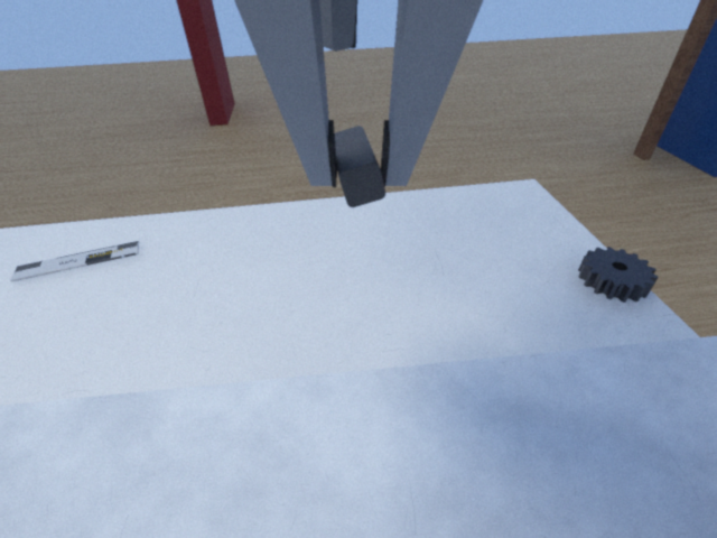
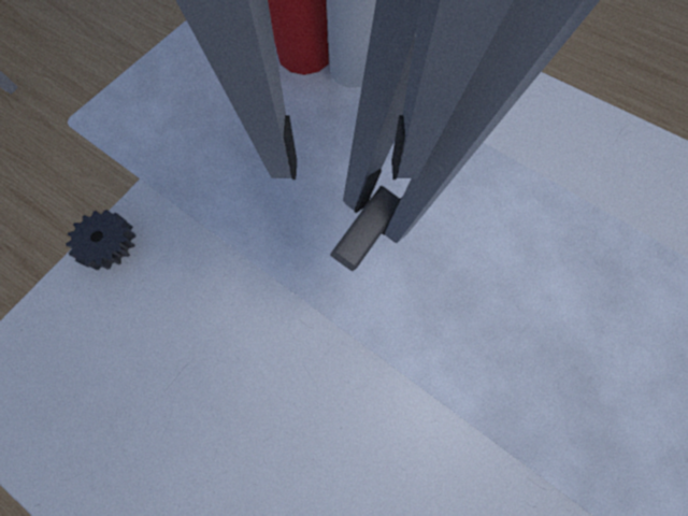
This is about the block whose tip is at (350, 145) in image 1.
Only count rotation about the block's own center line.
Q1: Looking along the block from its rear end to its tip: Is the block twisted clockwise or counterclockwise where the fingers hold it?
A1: counterclockwise
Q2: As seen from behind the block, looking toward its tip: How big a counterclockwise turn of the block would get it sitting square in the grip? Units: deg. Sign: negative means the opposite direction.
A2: -15
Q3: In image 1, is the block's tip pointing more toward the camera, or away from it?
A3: away
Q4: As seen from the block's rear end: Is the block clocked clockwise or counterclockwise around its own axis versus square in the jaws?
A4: counterclockwise
